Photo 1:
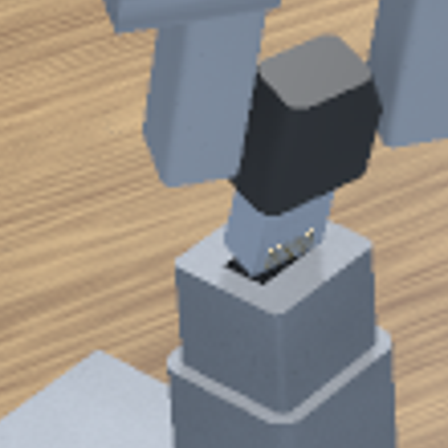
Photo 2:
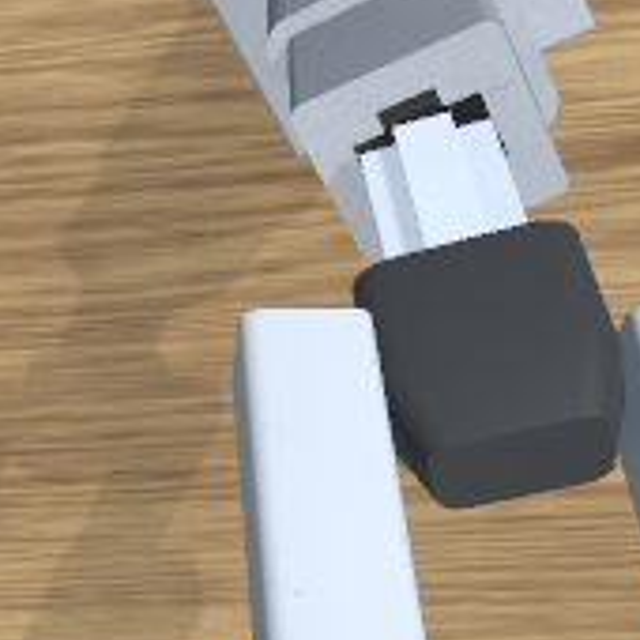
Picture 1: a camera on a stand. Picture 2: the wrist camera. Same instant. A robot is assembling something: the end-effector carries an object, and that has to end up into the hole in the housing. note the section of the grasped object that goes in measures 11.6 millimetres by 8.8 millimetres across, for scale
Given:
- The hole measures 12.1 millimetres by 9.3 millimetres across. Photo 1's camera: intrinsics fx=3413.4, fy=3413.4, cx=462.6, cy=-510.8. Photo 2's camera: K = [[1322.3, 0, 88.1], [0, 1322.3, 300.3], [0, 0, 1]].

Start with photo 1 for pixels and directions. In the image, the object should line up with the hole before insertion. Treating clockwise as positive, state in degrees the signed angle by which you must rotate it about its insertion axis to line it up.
-11°
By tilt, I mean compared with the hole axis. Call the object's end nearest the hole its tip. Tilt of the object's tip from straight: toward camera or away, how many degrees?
Away, 13°
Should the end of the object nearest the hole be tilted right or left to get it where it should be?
right
